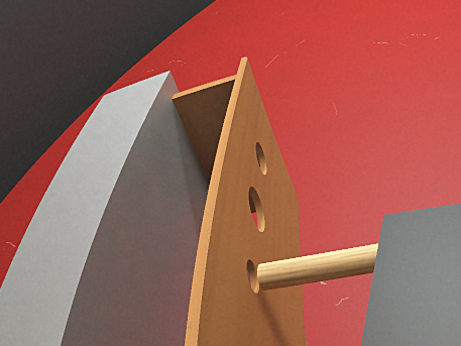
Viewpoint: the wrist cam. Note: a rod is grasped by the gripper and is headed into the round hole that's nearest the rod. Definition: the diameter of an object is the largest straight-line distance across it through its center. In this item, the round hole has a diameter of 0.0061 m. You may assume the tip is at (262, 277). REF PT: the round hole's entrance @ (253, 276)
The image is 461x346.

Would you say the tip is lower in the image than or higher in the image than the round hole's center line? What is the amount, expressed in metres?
lower, 0.0006 m
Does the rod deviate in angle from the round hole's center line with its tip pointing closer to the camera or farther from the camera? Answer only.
farther
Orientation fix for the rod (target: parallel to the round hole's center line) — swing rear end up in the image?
yes
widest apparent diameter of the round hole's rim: 32 px
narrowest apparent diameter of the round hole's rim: 9 px
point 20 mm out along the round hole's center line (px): (352, 252)
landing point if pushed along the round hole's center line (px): (253, 279)
